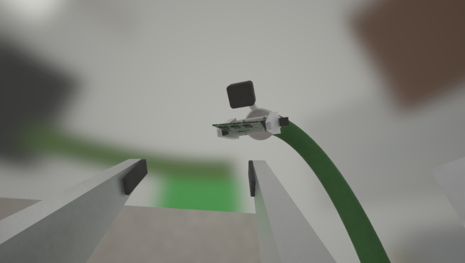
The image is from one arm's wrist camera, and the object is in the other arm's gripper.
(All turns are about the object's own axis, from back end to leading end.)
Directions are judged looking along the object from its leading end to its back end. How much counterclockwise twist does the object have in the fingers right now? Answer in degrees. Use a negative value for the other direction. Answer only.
-4.4

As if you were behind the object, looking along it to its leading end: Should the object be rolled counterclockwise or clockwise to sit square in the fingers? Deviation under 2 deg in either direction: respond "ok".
clockwise

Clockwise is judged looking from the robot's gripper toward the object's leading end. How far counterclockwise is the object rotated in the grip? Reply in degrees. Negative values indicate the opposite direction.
4.4

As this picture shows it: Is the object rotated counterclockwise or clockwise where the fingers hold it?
clockwise
